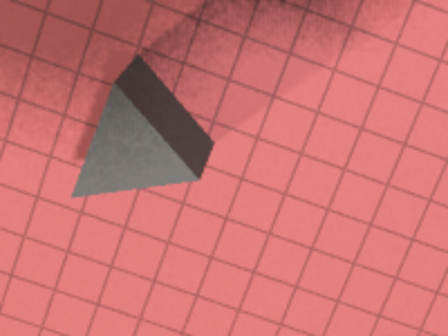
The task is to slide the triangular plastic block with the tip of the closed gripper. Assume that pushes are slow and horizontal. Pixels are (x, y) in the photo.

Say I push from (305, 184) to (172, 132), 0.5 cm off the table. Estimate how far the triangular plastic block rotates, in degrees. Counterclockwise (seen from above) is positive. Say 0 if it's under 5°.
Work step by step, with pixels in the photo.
In the photo, it goes mostly left.
The center of mass is at (140, 135). Projected to the push's height, it's at (147, 124).
The push's line passes through the center of mass.
Pushing left, through the center of mass, slides it with almost no turn.
Answer: 0
